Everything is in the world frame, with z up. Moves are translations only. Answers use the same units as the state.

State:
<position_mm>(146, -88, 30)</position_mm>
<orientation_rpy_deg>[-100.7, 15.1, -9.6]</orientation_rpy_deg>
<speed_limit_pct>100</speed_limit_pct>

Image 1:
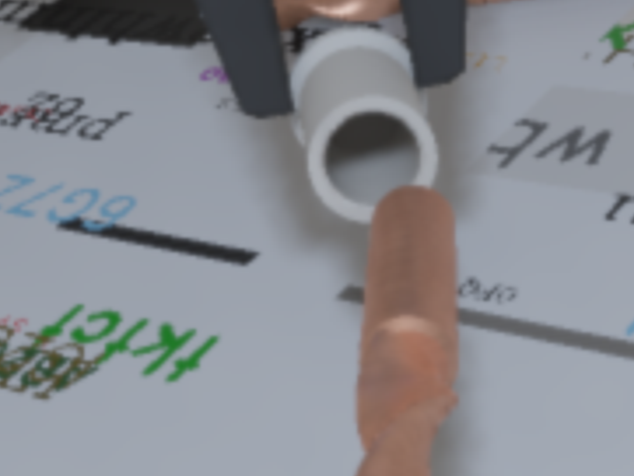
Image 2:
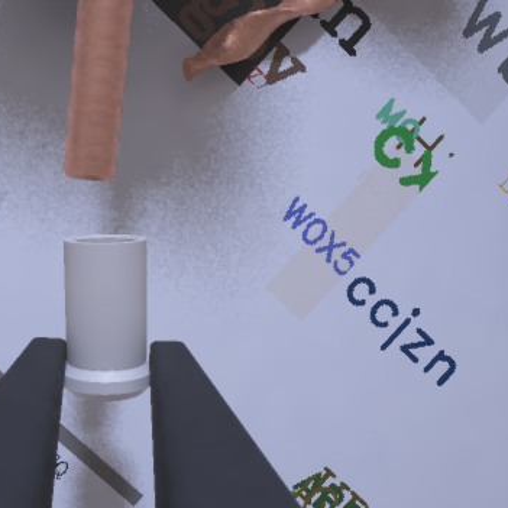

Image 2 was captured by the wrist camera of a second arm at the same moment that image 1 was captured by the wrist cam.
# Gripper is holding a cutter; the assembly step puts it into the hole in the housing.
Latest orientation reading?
[-100.7, 15.1, -9.6]

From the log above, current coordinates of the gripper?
(146, -88, 30)

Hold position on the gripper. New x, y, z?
(146, -88, 30)
